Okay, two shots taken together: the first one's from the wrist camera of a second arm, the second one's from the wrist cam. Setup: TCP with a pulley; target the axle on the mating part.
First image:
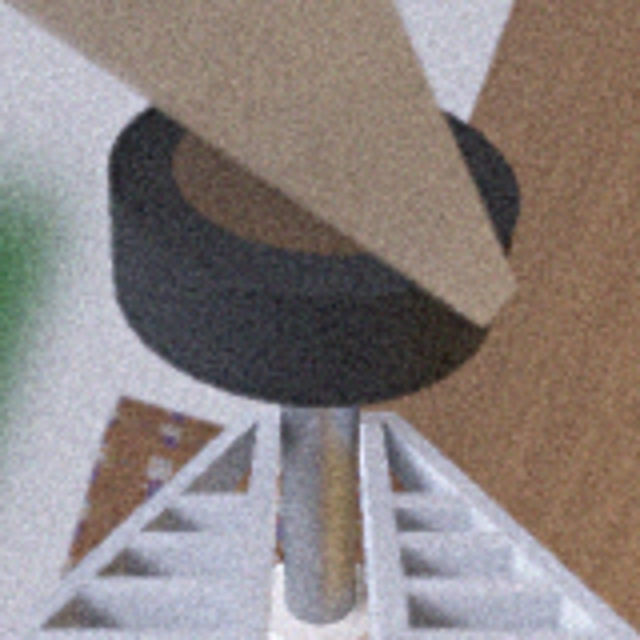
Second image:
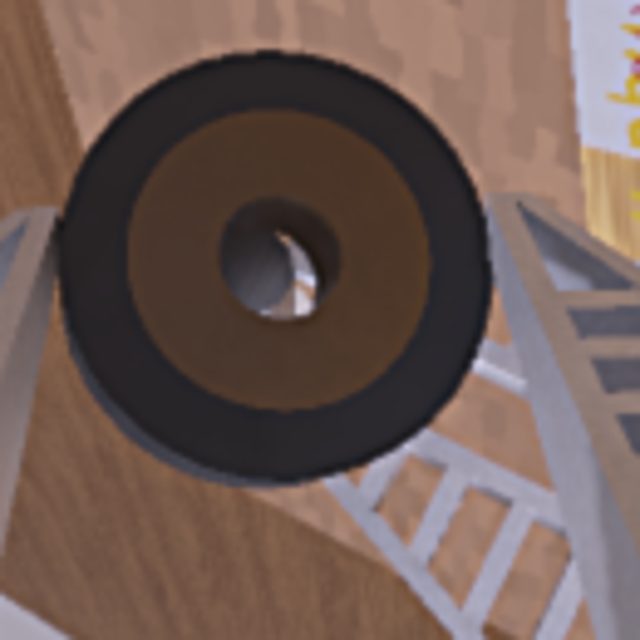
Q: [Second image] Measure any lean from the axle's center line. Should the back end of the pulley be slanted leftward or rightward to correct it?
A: It should be slanted leftward.
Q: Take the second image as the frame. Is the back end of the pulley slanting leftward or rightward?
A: It slants rightward.
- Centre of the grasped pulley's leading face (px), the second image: (259, 285)
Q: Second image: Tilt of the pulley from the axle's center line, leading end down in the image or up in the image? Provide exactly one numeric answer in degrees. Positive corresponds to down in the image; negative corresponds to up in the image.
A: 1
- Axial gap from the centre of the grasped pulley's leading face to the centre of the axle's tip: 4 mm
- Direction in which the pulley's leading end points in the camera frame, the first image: [-0.09, 0.75, 0.66]
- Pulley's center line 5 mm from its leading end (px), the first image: (309, 241)
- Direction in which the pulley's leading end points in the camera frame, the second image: [-0.13, 0.30, 0.94]
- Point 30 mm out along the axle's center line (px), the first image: (320, 8)
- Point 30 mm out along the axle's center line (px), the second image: (234, 189)
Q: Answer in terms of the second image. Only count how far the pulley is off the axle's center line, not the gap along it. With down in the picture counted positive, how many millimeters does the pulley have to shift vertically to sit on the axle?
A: -2 mm
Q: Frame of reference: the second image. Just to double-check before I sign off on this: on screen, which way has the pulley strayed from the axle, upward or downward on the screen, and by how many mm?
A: Downward, 2 mm
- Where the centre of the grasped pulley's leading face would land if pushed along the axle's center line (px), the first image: (305, 314)
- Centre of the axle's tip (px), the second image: (248, 269)
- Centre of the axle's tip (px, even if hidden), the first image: (320, 304)
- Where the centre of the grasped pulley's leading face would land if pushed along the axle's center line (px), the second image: (260, 292)
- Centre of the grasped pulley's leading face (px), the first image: (305, 282)
